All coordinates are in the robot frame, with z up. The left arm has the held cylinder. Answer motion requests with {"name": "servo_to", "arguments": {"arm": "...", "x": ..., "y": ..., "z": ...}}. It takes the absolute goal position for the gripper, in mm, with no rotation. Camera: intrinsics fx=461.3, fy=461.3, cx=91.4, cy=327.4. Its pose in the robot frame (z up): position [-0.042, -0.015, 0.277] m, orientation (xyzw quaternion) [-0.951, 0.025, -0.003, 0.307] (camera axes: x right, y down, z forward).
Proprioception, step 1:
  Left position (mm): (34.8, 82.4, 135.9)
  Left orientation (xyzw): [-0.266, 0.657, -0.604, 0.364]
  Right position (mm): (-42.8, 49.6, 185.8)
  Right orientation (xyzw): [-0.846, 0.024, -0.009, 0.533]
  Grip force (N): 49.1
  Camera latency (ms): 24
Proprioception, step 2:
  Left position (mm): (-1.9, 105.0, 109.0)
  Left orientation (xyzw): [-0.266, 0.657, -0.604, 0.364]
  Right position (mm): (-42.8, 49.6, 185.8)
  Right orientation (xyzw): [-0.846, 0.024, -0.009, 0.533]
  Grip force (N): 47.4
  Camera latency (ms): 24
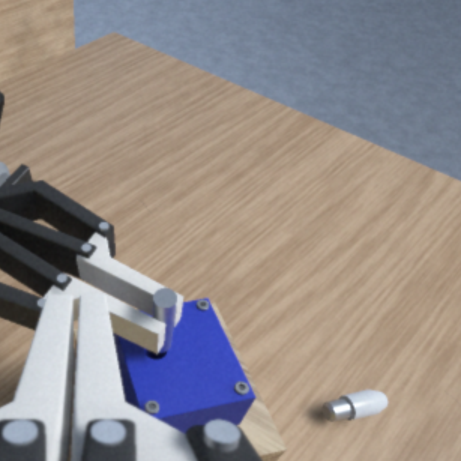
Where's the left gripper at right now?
(-1.9, 105.0, 109.0)
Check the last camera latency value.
24 ms
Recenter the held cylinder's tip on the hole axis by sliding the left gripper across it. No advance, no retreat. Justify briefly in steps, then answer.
Now at (-1.9, 105.0, 109.0)
Move by (-1.7, 1.8, 0.0)
x: -1.9 - 1.7 = -3.6
y: 105.0 + 1.8 = 106.8
z: 109.0 + 0.0 = 109.0
So: {"name": "servo_to", "arguments": {"arm": "left", "x": -3.6, "y": 106.8, "z": 109.0}}
